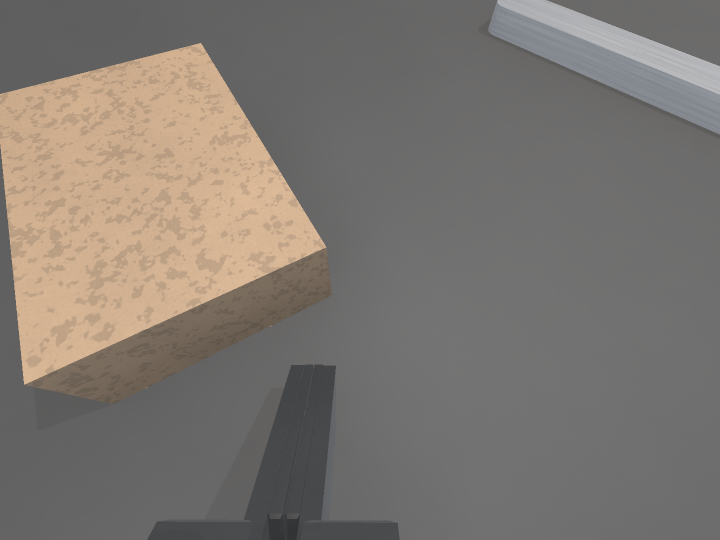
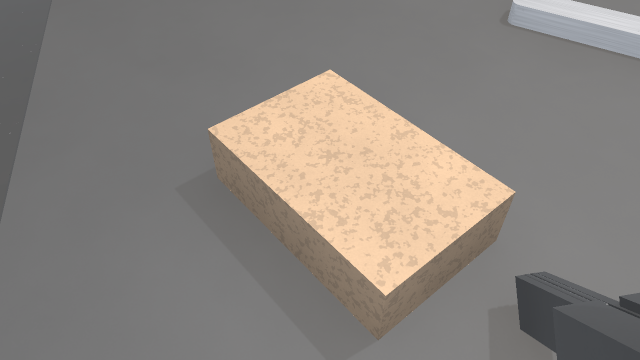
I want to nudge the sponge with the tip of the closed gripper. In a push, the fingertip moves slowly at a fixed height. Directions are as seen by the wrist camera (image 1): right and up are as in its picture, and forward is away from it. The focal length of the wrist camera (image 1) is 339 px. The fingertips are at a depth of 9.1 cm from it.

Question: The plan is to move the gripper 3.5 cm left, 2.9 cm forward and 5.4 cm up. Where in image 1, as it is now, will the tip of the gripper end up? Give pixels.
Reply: (226, 213)

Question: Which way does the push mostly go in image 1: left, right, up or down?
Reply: up

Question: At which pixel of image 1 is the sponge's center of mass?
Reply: (164, 195)

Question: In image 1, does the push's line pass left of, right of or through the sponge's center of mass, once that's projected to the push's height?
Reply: Right of it

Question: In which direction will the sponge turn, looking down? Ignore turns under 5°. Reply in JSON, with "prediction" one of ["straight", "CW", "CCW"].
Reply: {"prediction": "CCW"}

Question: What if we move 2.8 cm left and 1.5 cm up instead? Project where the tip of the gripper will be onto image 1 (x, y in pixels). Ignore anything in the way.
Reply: (212, 339)
